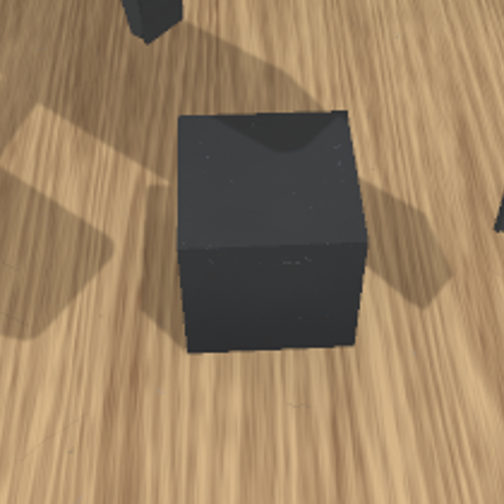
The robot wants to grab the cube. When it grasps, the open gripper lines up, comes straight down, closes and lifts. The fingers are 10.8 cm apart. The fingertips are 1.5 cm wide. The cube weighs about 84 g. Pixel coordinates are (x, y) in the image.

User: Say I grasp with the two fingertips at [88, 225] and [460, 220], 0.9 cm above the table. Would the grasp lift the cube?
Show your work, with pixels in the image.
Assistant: Way in: clear.
The fingers overlap it by 3.6 cm from their tips.
Width at the pads: 4.5 cm
Once gripped, the pads press on it head-on.
Weight: about 84 g
Center of mass: [267, 232], 1.5 cm horizontally from the middle of where it's gripped
The pads can hold that.
Answer: Yes
